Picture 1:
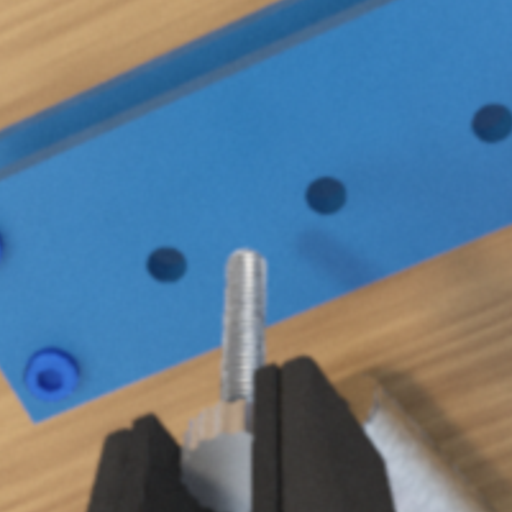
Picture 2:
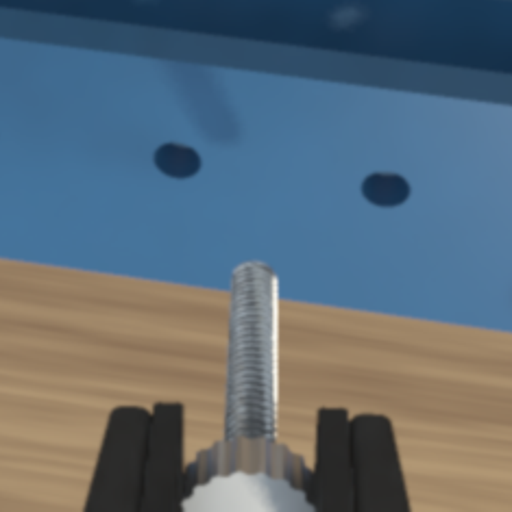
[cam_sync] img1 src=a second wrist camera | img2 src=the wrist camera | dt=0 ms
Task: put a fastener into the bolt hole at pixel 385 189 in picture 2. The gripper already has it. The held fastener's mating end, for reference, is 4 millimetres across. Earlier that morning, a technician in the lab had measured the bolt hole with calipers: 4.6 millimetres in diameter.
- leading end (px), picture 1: (246, 263)
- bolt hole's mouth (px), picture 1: (166, 265)
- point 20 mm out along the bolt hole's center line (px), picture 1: (151, 368)
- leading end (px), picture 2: (253, 277)
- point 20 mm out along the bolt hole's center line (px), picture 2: (376, 362)
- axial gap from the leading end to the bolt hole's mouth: 11.3 mm
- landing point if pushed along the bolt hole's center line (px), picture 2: (268, 187)
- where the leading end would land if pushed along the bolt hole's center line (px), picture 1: (246, 213)
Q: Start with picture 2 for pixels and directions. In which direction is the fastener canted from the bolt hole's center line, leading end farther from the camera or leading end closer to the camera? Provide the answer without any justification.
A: farther
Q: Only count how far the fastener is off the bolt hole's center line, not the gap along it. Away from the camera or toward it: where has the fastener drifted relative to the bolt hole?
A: Away from it
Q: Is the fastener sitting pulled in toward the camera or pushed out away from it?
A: Pushed out away from the camera, 1.5 mm.
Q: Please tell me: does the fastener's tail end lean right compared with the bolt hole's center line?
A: yes
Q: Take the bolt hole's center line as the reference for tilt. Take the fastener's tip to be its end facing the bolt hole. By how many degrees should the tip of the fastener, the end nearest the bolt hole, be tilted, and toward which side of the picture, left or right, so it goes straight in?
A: 5° to the right
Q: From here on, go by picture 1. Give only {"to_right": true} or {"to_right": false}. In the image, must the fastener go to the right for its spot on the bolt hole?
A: {"to_right": false}
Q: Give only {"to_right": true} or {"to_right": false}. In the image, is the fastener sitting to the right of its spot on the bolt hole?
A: {"to_right": true}
